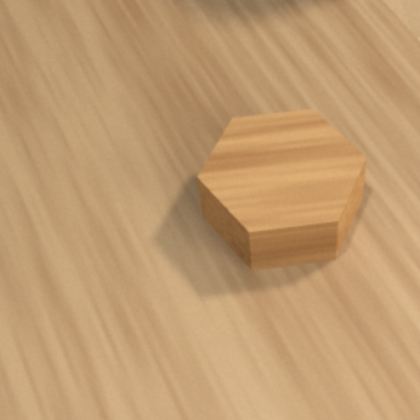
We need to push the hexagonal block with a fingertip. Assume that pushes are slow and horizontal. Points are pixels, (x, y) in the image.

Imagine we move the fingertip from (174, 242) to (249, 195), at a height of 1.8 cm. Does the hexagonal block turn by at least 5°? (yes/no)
no
